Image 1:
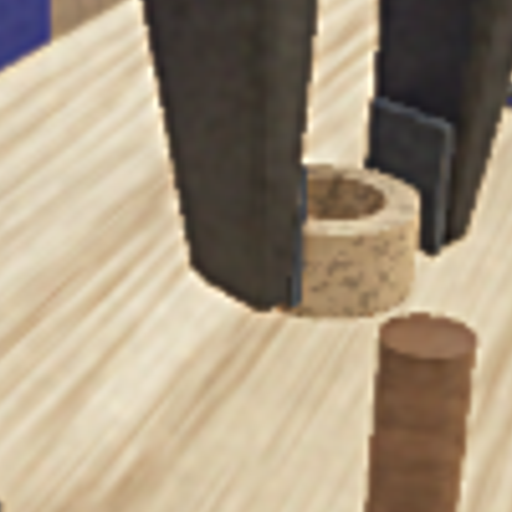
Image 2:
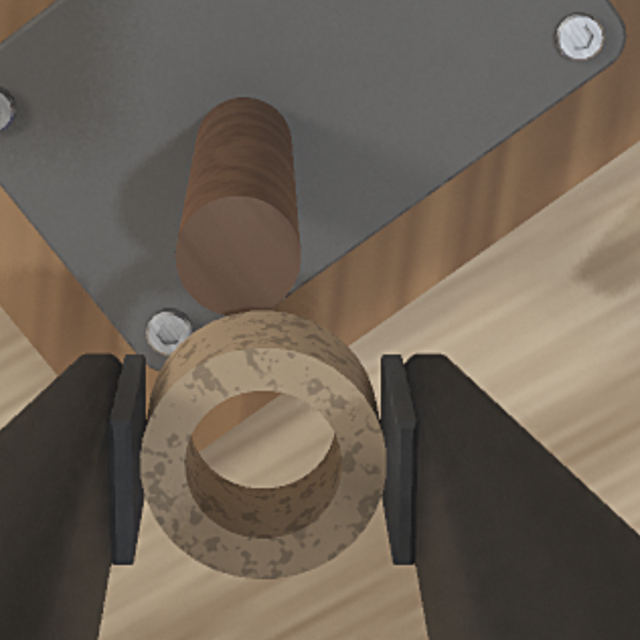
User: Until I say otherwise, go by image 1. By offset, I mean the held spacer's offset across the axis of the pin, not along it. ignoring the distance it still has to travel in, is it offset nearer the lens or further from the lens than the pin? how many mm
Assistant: further from the lens, 9 mm
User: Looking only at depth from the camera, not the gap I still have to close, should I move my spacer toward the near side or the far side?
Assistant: Toward the near side.
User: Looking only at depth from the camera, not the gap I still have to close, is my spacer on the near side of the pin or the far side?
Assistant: It's on the far side.
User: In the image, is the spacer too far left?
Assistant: Yes
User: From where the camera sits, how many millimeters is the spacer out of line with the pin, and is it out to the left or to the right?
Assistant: 13 mm, to the left
